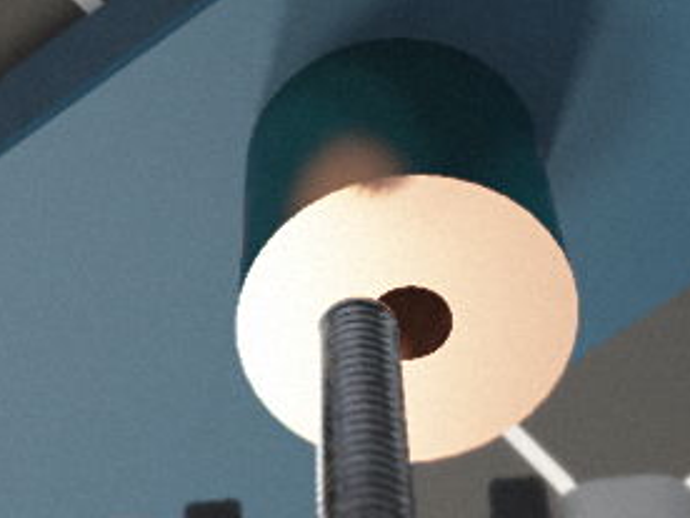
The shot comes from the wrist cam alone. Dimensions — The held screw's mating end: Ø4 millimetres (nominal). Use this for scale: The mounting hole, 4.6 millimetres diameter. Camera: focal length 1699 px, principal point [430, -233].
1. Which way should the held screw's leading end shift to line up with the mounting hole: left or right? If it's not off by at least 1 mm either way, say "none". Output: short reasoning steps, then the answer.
Leading end at [357, 330], mounting hole at [408, 323]
Gap along the axis ≈ 6.2 mm
Pushed straight in, it lands at [353, 251]
Its miss has a component of 50.2 px left
Scale that way ≈ 19.6 px/mm
Offset = 50.2 / 19.6 = 2.6 mm
Final answer: Right
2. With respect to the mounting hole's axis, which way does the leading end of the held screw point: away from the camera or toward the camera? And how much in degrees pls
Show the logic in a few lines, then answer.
If it were straight, the held screw would be seen about 37° from end-on
It's seen about 35° from end-on
Its back end leans 37 - 35 = 2° toward the camera, so its leading end points away from the camera
Final answer: 2° away
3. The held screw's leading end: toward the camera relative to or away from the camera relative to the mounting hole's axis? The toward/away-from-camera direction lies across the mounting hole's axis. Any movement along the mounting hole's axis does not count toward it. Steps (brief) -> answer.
Leading end at [357, 330], mounting hole at [408, 323]
Gap along the axis ≈ 6.2 mm
Pushed straight in, it lands at [353, 251]
Its miss has a component of 76.4 px toward the camera
Scale that way ≈ 16.51 px/mm
Offset = 76.4 / 16.51 = 4.6 mm
Final answer: Toward
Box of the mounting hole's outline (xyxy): [364, 285, 453, 360]
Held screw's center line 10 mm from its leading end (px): [364, 474]
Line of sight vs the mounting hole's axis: 37°
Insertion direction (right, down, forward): [-0.07, -0.33, 0.94]
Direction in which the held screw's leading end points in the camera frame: [-0.07, -0.28, 0.96]
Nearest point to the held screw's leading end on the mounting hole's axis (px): [416, 405]
